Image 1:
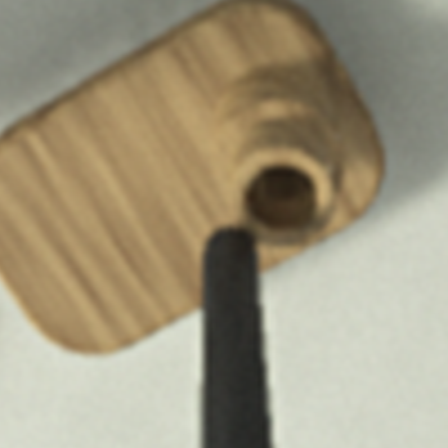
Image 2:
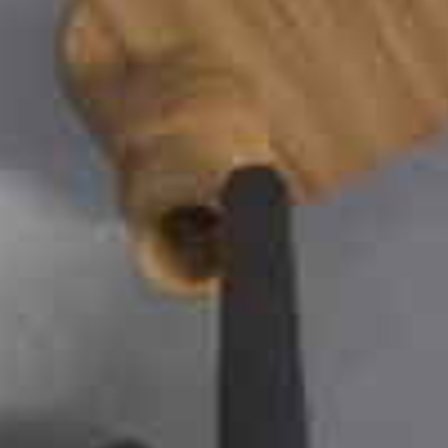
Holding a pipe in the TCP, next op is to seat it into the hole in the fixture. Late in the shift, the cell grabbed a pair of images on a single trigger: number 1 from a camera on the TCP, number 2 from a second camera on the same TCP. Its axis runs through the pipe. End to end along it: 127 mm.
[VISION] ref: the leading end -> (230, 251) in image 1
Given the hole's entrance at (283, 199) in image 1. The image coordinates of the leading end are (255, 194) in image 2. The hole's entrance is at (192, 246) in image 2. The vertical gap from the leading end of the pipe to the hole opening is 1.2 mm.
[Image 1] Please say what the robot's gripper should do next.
Shift the pipe 6.2 mm right and 5.3 mm closer to the camera. Then push it straight in.
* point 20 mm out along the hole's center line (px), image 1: (290, 260)
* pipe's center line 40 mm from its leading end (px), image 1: (236, 419)
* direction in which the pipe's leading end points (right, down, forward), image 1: [-0.02, -0.43, 0.90]
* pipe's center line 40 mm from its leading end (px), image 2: (261, 402)
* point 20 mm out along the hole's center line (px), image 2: (190, 347)
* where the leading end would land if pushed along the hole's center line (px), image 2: (255, 189)
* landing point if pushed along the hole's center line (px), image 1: (230, 247)
